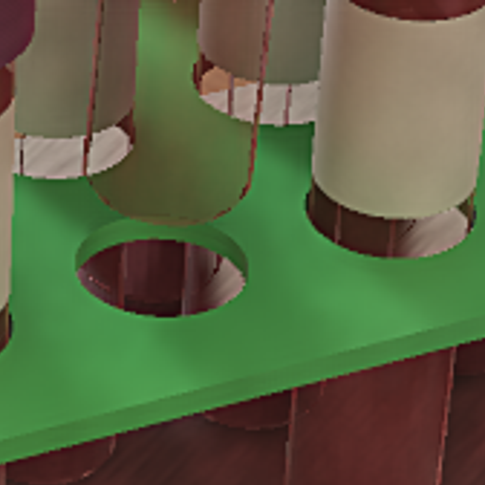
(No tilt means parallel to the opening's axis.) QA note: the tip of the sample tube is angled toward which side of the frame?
Left
